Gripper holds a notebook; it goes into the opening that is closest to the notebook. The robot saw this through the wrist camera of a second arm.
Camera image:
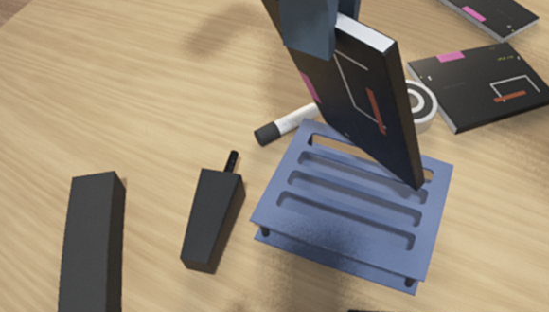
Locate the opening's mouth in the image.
(370, 157)
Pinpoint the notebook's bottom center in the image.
(372, 150)
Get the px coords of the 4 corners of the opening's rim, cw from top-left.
(312, 131), (434, 170), (430, 184), (305, 144)
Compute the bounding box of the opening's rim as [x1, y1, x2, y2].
[305, 131, 434, 184]
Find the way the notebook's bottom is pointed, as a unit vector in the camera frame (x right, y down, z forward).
[0.26, 0.42, 0.87]
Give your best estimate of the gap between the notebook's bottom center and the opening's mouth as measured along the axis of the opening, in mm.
8
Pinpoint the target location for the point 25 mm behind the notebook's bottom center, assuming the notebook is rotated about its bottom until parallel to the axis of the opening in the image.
(378, 121)
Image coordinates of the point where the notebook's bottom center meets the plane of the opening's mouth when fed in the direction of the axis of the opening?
(370, 158)
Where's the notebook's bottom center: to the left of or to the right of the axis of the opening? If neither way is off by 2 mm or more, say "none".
none
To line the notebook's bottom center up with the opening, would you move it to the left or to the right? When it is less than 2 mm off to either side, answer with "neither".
neither
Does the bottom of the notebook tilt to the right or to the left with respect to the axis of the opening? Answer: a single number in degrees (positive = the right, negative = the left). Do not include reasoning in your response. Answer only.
16.2
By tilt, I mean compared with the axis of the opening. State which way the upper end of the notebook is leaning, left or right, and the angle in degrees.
Left, 16.2 degrees
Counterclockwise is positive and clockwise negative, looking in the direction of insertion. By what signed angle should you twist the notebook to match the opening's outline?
+26.8°
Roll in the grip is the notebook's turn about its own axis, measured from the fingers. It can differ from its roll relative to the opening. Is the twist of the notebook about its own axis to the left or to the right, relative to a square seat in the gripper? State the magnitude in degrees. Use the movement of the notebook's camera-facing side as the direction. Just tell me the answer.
22.2 degrees left
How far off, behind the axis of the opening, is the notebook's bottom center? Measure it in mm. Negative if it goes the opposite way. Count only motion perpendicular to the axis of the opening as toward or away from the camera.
-1
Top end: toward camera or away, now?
toward
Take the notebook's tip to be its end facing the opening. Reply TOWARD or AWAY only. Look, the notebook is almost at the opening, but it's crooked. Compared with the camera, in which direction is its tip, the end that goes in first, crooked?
AWAY
